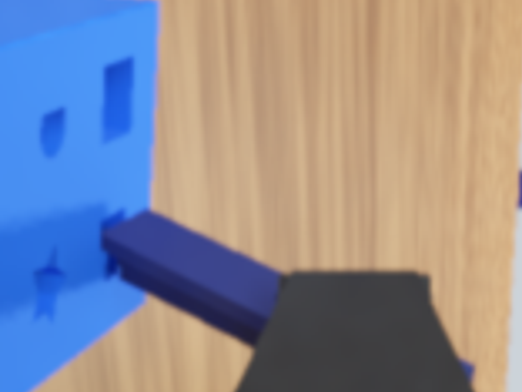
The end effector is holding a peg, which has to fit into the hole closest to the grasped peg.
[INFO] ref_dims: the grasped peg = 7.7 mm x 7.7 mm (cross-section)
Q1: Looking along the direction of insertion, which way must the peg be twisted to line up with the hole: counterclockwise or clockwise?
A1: clockwise

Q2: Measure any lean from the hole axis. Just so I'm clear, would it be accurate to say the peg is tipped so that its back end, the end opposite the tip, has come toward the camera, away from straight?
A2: Yes

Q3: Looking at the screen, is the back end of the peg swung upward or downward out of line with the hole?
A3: downward

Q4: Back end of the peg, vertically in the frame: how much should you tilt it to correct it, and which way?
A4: 14°, up
